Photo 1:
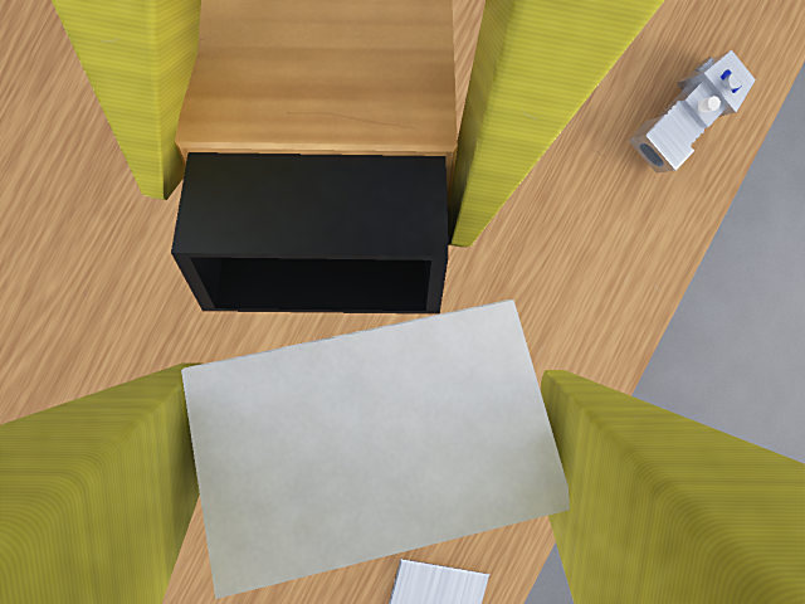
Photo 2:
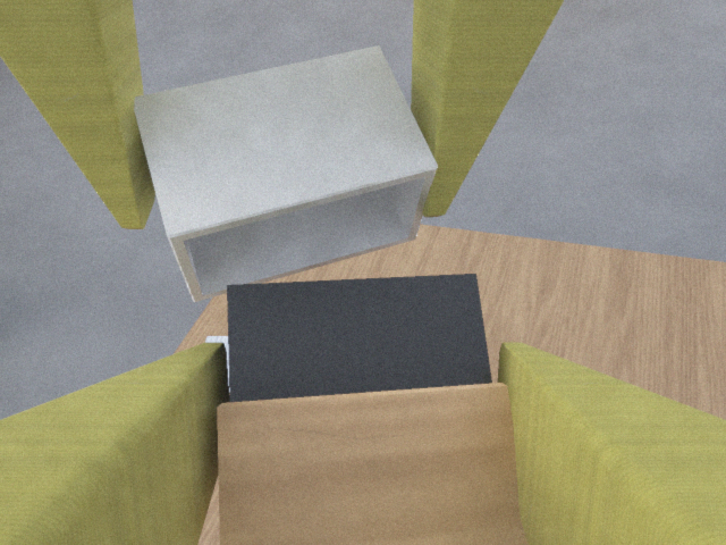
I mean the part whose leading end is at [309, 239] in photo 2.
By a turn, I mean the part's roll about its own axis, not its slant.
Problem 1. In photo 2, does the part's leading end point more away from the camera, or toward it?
Toward
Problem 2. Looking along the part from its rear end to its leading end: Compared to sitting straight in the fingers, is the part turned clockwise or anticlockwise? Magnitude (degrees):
1.1 degrees clockwise
